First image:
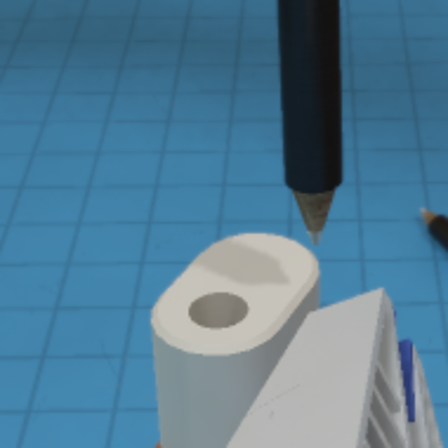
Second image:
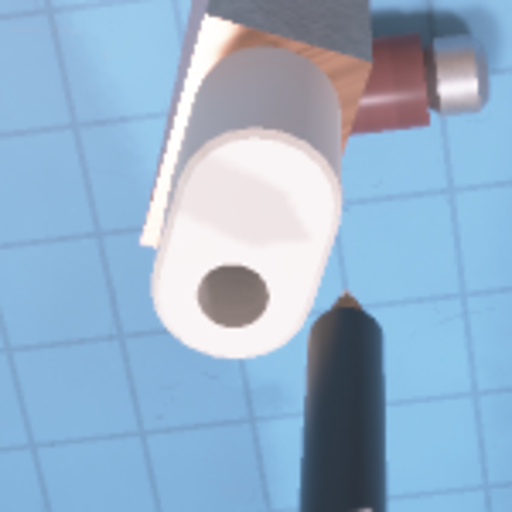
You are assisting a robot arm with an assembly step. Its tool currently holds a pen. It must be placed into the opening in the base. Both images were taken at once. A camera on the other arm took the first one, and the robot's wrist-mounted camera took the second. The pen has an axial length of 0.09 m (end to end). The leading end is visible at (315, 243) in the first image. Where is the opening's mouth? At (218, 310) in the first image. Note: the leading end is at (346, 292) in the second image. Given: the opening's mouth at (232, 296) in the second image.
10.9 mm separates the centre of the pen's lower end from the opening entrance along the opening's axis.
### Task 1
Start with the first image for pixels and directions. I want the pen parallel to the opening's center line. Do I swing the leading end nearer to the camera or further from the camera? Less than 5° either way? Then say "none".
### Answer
none
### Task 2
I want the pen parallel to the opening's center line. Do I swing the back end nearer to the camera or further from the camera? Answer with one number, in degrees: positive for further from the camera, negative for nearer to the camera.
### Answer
0
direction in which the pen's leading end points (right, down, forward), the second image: [0.01, -0.46, 0.89]
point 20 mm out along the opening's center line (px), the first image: (213, 213)
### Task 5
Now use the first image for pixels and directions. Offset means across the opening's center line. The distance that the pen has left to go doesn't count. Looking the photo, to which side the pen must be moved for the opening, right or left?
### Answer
Left
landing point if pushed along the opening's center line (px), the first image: (316, 294)
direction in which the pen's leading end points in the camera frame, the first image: [0.01, 0.88, 0.47]
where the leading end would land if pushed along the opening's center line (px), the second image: (346, 256)
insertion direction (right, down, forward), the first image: [0.00, 0.88, 0.47]
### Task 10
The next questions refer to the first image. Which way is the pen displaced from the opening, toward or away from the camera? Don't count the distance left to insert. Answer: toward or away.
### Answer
away
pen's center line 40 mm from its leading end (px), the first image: (309, 37)
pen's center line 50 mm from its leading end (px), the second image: (343, 499)
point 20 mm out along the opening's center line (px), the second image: (225, 365)
